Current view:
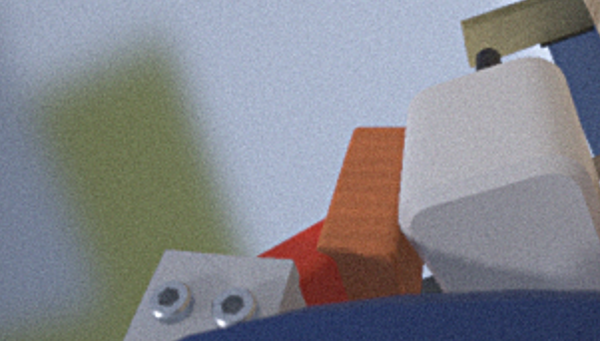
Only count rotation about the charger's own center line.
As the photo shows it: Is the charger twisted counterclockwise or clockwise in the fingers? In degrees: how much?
counterclockwise, 17 degrees
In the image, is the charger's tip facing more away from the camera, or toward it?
away
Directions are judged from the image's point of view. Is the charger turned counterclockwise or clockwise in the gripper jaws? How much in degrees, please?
counterclockwise, 17 degrees
